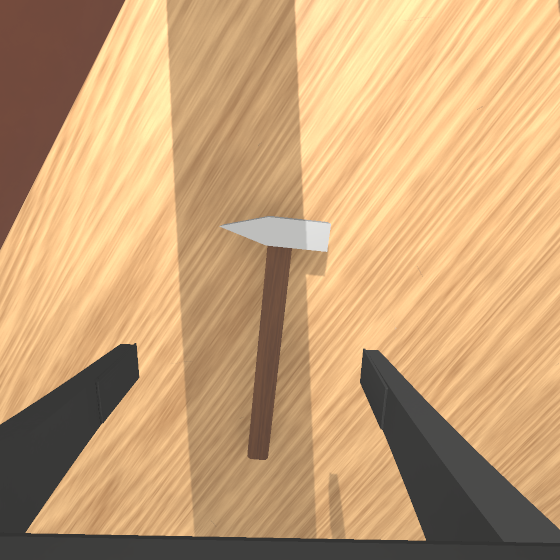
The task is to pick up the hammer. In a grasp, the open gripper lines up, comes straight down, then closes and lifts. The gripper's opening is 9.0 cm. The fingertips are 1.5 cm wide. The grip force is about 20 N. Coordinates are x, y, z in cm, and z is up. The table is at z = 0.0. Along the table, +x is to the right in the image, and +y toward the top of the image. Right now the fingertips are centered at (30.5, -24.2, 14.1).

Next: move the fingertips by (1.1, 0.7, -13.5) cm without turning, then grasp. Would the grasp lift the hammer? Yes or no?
Yes

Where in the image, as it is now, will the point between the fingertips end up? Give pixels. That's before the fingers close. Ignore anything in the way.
(278, 273)

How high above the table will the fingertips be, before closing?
0.7 cm
